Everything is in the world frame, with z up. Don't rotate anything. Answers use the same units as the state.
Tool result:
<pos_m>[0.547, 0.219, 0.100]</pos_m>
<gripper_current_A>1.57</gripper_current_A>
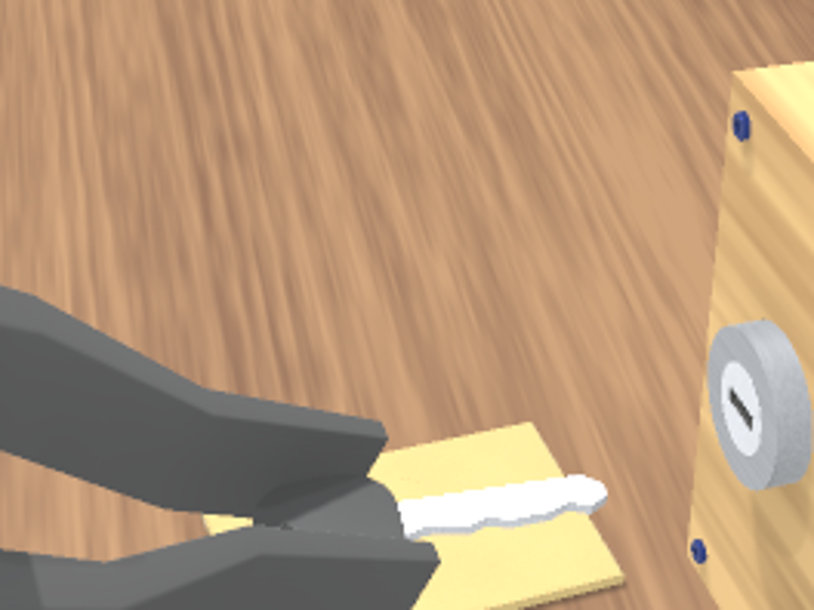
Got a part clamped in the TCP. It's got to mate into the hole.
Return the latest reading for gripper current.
1.57 A
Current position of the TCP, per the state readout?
[0.547, 0.219, 0.100]
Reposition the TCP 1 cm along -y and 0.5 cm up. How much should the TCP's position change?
[0.000, -0.010, 0.005]
